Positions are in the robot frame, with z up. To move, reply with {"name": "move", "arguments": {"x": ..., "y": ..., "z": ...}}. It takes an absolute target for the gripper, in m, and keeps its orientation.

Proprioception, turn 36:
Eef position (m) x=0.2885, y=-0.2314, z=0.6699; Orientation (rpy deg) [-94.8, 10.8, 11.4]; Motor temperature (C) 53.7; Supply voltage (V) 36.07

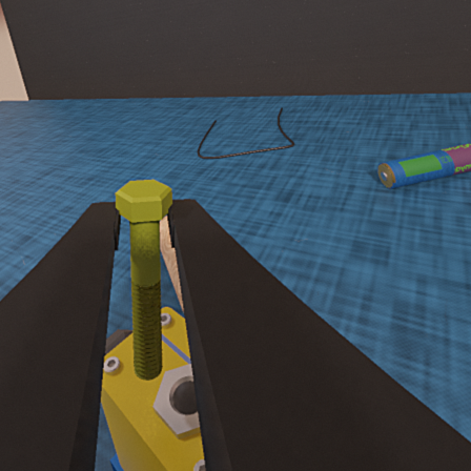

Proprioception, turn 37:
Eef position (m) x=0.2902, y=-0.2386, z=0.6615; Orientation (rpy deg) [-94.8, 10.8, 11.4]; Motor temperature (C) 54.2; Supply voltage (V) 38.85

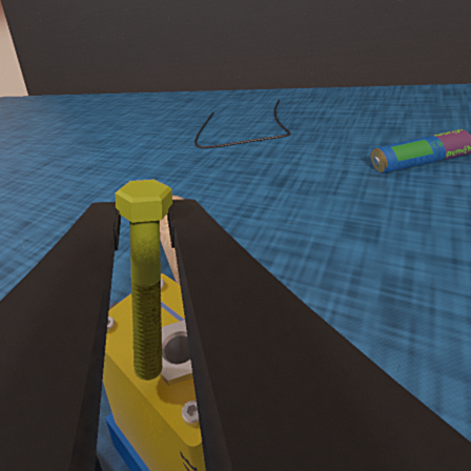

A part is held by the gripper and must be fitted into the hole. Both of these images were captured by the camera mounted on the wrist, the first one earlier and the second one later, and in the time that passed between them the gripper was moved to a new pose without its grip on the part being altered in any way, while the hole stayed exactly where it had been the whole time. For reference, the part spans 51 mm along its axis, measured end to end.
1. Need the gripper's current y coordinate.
-0.2386
